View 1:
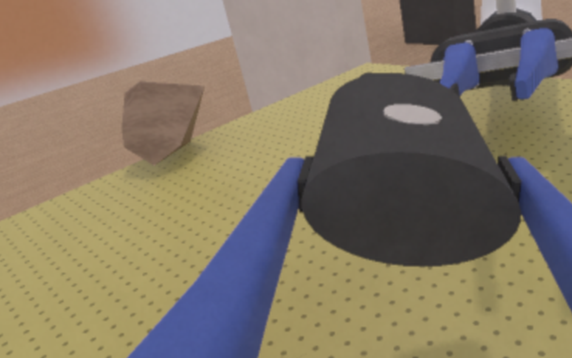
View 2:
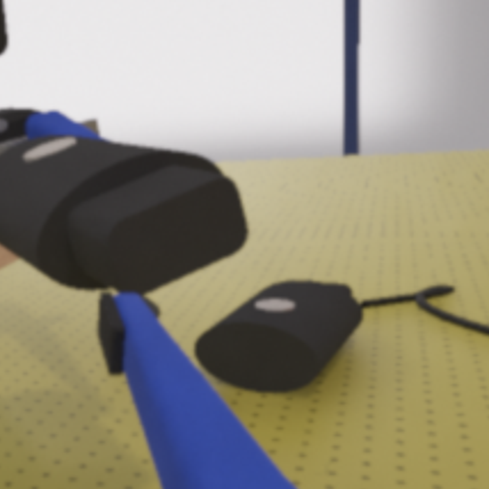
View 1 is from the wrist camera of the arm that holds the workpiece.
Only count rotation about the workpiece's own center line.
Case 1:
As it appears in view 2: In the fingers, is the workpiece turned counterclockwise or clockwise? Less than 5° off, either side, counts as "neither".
counterclockwise
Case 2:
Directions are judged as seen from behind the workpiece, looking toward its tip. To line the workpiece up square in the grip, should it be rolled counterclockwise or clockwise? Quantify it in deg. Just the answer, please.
counterclockwise, 6.0°
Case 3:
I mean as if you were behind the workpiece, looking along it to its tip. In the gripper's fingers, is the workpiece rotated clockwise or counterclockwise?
clockwise
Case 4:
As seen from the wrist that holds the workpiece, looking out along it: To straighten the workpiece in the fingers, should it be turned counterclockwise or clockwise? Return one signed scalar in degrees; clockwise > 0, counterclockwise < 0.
-6.0
